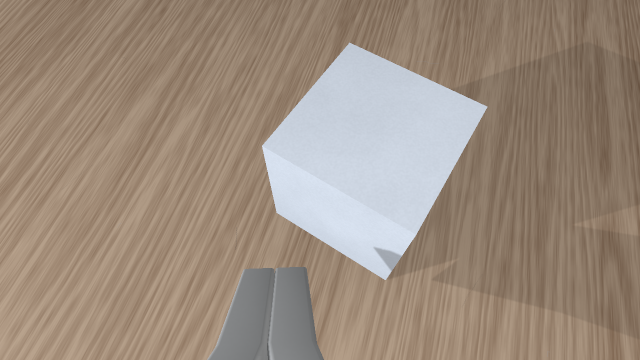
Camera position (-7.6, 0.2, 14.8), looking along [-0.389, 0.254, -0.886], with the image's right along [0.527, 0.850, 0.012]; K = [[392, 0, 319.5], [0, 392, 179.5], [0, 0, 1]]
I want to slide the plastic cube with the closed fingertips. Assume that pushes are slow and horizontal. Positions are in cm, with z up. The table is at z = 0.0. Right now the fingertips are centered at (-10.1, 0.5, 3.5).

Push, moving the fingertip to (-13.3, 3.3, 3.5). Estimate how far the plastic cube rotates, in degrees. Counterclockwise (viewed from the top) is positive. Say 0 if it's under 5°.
-22

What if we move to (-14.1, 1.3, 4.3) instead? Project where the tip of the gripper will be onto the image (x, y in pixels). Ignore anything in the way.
(235, 161)
